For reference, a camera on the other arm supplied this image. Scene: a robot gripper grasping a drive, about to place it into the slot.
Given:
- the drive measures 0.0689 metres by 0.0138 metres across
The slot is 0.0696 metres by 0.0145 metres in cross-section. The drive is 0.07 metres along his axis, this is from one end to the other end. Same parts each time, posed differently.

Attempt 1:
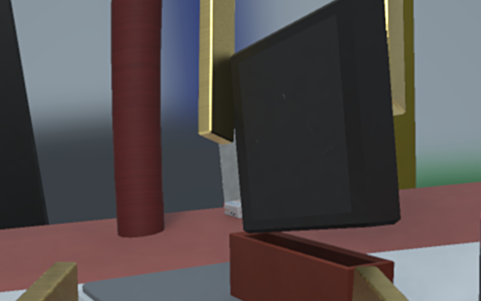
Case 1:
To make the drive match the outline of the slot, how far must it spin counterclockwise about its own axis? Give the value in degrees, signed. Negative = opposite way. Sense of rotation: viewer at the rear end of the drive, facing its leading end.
-2.3

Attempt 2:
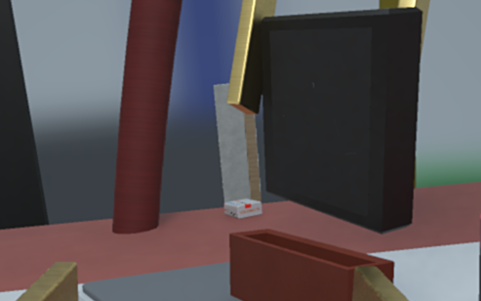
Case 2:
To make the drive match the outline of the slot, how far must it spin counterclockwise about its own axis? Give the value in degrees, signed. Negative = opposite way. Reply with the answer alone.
-0.1

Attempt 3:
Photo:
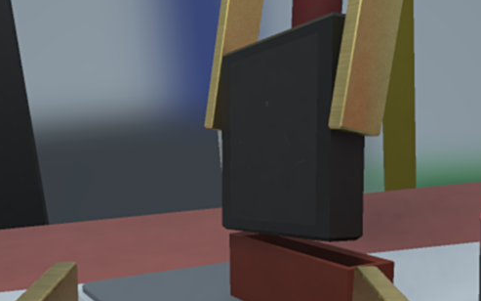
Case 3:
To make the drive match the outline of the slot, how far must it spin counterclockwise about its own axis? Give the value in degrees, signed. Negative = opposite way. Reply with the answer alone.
0.1

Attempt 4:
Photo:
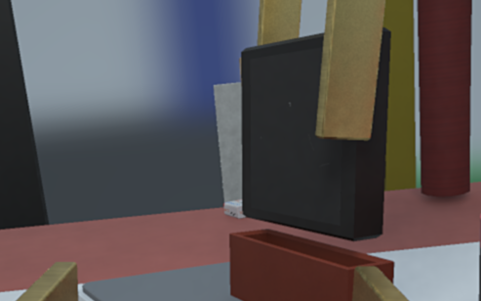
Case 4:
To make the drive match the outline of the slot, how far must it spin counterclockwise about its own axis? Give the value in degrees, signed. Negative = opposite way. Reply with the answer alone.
-2.0

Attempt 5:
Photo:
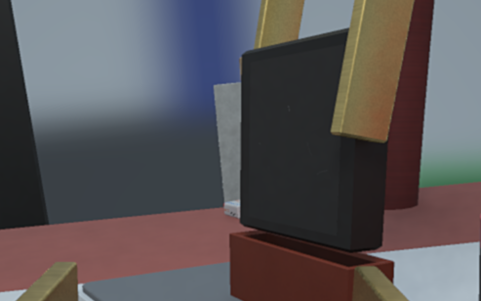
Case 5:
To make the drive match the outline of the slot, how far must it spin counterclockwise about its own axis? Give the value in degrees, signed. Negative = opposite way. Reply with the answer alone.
0.0

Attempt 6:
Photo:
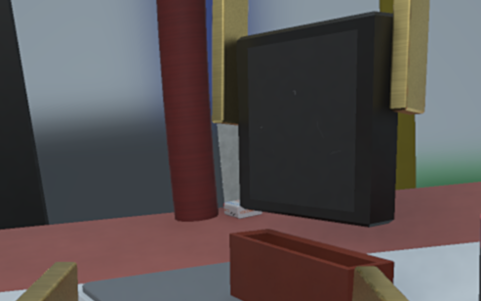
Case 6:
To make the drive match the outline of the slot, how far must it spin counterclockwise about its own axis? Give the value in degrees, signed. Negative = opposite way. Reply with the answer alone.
-9.0

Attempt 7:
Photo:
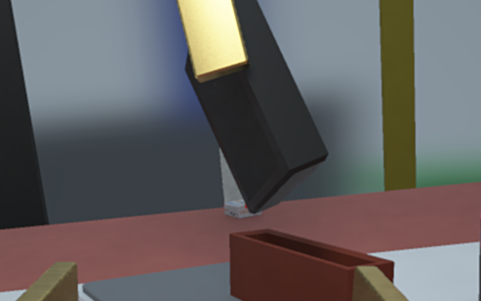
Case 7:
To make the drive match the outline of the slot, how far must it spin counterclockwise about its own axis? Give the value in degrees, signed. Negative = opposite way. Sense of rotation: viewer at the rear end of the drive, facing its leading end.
17.3

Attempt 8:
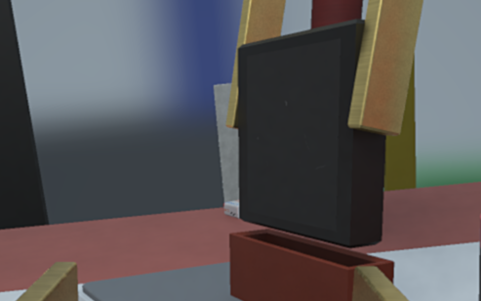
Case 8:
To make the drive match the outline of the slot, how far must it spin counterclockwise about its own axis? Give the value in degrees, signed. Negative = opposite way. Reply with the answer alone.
0.0
